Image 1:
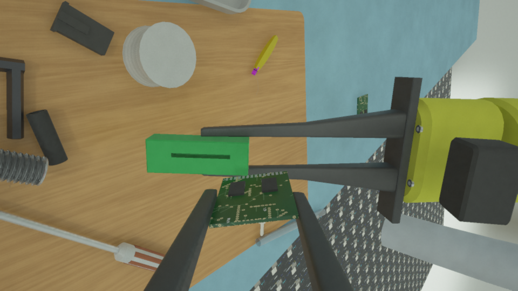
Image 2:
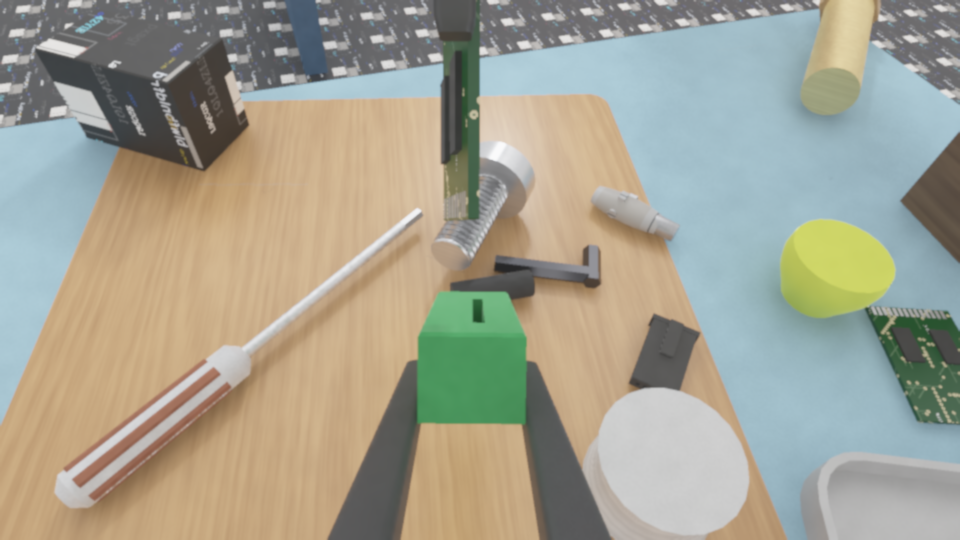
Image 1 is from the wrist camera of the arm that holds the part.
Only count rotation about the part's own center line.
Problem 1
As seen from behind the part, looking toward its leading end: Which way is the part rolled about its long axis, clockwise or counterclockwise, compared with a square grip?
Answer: Counterclockwise

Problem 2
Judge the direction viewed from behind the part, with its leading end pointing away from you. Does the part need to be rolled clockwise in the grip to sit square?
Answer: Yes

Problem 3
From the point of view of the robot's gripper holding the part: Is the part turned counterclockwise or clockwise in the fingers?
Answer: Counterclockwise
